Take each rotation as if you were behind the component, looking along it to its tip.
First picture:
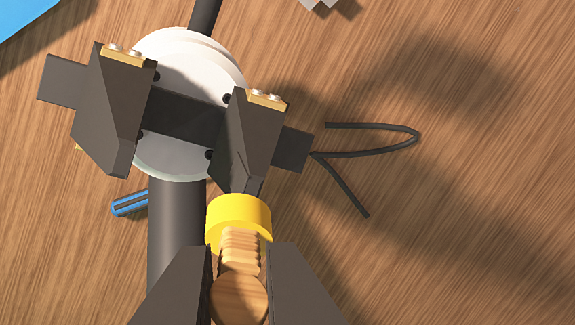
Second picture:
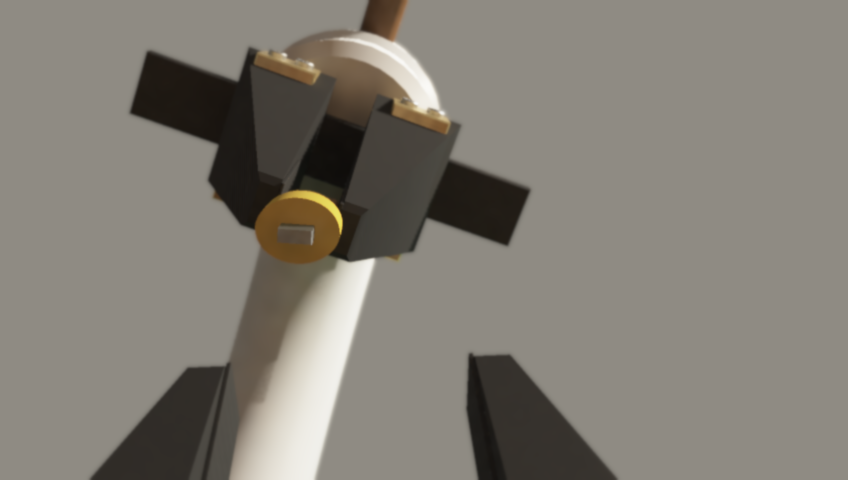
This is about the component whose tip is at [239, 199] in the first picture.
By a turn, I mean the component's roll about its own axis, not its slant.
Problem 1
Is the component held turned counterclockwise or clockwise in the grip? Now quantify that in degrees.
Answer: Clockwise, 15 deg

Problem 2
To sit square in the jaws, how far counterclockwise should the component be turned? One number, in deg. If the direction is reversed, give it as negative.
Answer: +15
